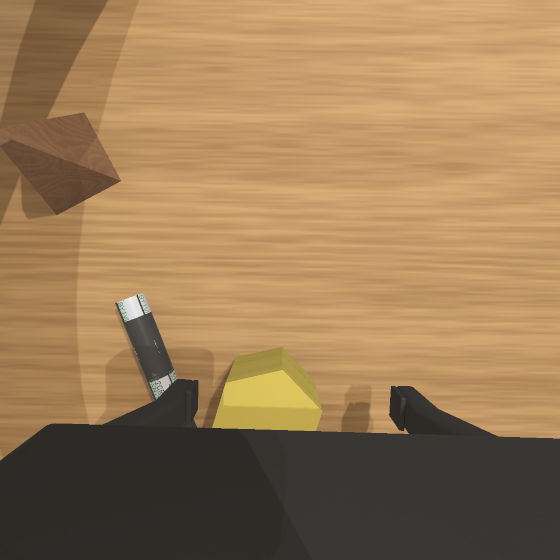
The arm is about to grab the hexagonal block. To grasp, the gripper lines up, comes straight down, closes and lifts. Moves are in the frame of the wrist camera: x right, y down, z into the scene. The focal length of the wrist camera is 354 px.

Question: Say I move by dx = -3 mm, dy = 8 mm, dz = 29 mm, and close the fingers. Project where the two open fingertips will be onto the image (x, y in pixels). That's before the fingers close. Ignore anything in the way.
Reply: (205, 392) and (369, 397)

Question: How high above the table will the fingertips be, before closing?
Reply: 11 mm

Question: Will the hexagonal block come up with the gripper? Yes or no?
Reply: Yes
